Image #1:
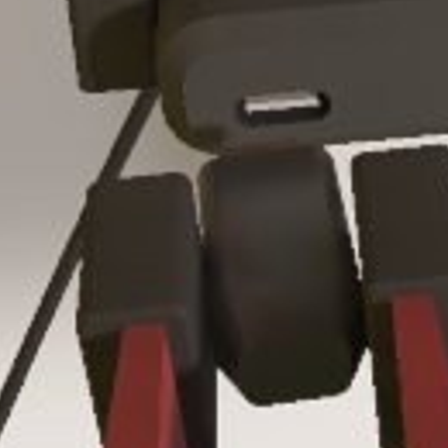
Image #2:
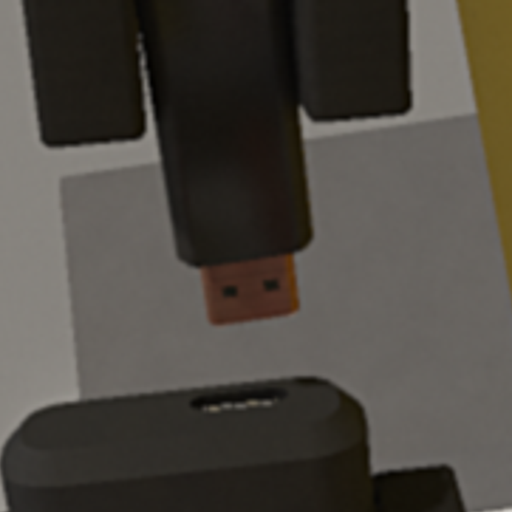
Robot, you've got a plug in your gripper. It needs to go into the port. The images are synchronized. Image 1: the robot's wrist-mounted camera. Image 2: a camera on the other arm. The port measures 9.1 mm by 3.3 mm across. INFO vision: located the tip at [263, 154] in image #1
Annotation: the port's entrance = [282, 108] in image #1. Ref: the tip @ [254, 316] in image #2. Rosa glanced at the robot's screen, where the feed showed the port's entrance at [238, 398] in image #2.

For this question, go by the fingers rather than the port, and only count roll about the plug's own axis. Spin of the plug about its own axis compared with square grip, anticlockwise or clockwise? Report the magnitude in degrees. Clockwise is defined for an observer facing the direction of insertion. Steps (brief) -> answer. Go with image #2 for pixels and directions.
Across its tip, its midline runs from [208, 323] to [299, 309]
Square in the fingers, that would run from [208, 323] to [299, 309]
So it's rolled about 0°
=> 0 degrees

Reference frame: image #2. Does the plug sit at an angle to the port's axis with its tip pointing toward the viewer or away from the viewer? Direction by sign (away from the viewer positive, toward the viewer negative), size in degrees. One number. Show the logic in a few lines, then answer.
If it were straight, the plug would be seen about 69° from end-on
It's seen about 64° from end-on
Its tail end leans 69 - 64 = 5° toward the viewer, so its tip points away from the viewer
=> 5

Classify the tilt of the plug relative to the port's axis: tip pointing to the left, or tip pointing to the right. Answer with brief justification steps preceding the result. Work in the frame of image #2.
Tip at [254, 316]
20 mm back along its center line: [223, 96]
If it were straight, that would be at [230, 90]
The difference has a component of 7.4 px to the left
At about 12.17 px/mm, that's 7.4 / 12.17 = 0.6 mm
Its tail end leans asin(0.6 / 20) = 2° that way, so its tip points to the right
=> Right

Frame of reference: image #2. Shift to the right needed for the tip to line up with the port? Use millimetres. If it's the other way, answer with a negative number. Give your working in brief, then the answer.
Tip at [254, 316], port at [238, 398]
Gap along the axis ≈ 7.7 mm
Pushed straight in, it lands at [262, 395]
Its miss has a component of 24.0 px to the right
Scale that way ≈ 11.0 px/mm
Offset = 24.0 / 11.0 = 2.2 mm
=> -2.2

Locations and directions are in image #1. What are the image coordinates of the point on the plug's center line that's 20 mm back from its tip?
[279, 262]

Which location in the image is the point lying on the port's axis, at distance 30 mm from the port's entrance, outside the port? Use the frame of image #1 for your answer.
[302, 294]

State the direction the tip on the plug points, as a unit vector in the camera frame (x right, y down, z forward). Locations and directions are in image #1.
[-0.11, -0.44, 0.89]

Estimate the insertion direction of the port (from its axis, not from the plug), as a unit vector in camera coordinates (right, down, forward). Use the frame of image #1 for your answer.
[-0.08, -0.52, 0.85]

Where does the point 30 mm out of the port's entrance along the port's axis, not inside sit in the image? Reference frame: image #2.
[200, 65]

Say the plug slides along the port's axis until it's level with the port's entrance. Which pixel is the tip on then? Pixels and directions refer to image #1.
[259, 111]

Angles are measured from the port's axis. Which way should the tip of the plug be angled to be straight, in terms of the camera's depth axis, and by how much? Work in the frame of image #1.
Toward the camera, 5°

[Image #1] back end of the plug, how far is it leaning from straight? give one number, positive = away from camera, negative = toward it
-5°
